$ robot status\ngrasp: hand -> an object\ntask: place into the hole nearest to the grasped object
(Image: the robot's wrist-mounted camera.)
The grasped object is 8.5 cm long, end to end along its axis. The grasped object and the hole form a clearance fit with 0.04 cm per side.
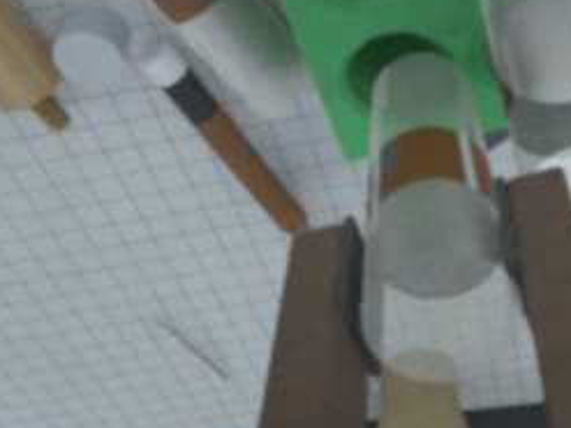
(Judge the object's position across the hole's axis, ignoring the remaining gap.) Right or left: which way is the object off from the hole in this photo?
It's off to the right.
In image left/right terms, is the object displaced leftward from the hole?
No
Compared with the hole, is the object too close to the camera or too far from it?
Too far
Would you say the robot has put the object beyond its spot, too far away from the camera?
Yes
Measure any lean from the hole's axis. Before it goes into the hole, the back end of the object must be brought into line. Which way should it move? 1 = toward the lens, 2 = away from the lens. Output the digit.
2
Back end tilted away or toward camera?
toward
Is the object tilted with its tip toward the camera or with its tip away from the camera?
It's tilted 17° with its tip away from the camera.
